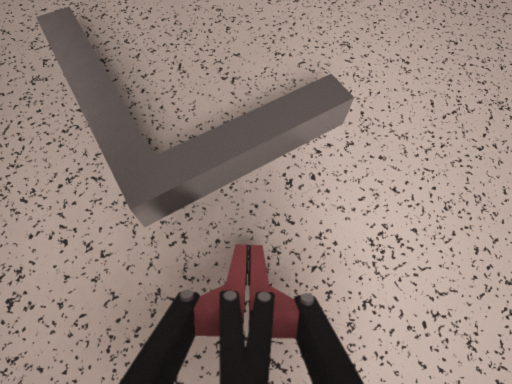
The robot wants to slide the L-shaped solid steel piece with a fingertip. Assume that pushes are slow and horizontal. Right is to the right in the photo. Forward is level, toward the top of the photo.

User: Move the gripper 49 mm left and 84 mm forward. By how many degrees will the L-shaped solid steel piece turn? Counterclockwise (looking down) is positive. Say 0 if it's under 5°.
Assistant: 0
